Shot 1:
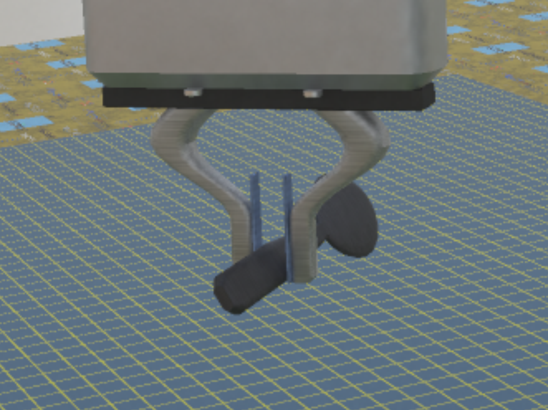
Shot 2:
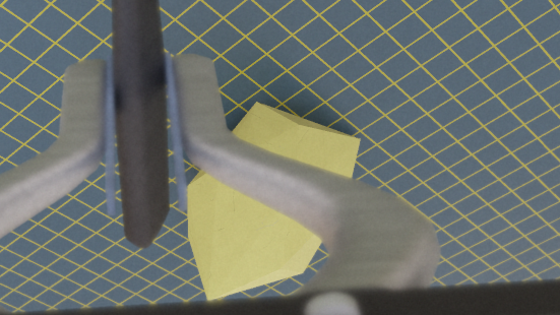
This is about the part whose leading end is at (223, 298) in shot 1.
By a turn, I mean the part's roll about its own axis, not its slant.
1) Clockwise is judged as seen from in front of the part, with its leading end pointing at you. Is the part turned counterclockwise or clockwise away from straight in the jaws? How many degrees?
Counterclockwise, 31 degrees
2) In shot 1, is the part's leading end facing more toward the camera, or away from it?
Toward
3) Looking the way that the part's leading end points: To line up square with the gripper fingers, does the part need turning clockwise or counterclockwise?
Counterclockwise
